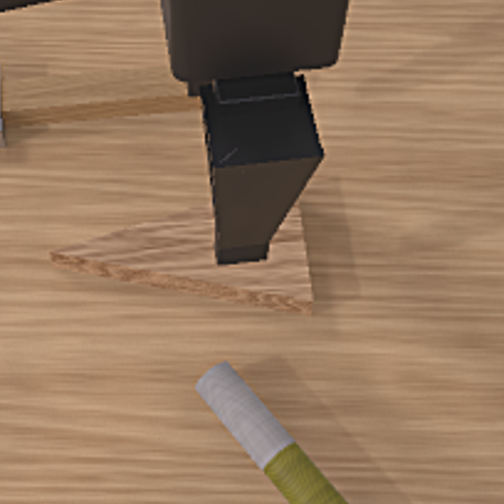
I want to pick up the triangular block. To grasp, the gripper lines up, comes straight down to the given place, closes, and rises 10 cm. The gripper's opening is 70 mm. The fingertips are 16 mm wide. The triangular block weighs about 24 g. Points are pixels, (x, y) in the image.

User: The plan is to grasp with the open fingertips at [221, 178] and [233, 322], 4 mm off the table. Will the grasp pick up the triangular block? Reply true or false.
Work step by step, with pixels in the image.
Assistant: Way in: clear.
The fingers overlap it by 9 mm from their tips.
Width at the pads: 46 mm
Once gripped, the pads press on it about 15° from head-on.
Weight: about 24 g
Center of mass: [219, 249], 4 mm horizontally from the middle of where it's gripped
The pads can hold that.
Answer: true
